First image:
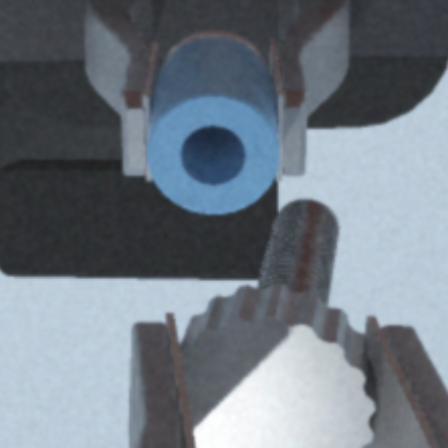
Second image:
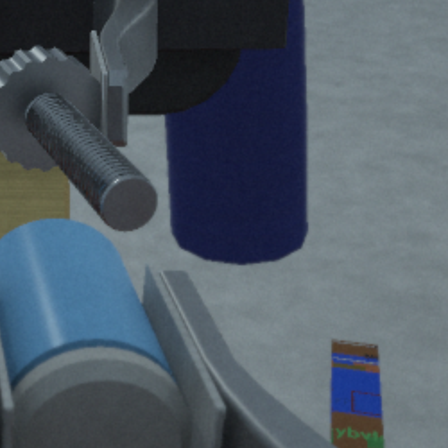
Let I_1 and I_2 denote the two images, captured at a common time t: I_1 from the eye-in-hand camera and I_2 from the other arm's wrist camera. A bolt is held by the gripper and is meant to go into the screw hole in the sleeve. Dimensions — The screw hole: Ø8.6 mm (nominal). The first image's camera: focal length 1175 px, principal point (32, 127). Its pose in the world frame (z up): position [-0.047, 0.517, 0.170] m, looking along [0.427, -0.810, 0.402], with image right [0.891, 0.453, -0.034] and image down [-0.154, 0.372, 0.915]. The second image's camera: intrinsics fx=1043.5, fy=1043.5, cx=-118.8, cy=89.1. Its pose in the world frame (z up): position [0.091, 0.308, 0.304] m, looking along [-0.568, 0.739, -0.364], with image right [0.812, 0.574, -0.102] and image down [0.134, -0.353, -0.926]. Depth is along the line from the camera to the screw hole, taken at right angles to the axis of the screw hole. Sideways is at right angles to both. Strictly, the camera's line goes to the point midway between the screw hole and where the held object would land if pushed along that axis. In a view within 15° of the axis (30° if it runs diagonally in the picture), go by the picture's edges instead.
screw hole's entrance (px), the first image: (212, 155)
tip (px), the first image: (306, 226)
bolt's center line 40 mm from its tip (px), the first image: (268, 402)
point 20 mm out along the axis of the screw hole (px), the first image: (211, 221)
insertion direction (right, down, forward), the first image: [0.15, -0.36, 0.92]
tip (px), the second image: (130, 204)
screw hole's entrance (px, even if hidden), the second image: (50, 283)
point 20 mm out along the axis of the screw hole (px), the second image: (28, 208)
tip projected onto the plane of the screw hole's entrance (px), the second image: (151, 247)
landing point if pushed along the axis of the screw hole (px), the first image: (301, 188)
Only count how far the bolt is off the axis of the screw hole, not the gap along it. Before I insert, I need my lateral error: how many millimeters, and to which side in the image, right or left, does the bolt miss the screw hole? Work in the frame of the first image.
11.2 mm, right
